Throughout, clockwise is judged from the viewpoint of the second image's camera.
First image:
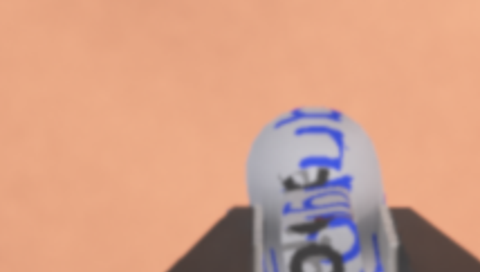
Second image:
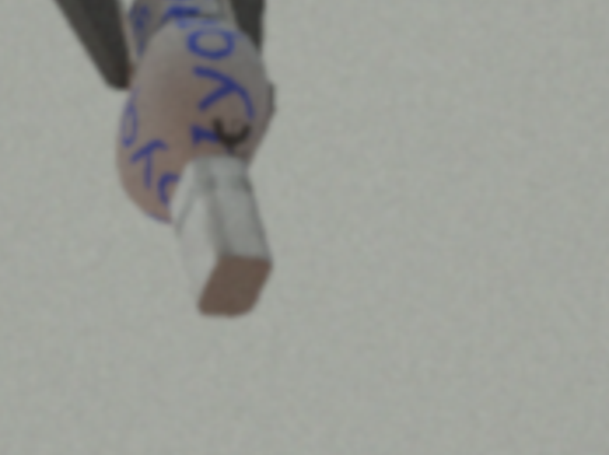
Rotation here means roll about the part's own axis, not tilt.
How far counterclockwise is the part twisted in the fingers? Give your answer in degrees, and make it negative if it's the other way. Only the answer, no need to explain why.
-10
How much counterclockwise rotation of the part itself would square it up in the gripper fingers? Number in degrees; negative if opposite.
+10
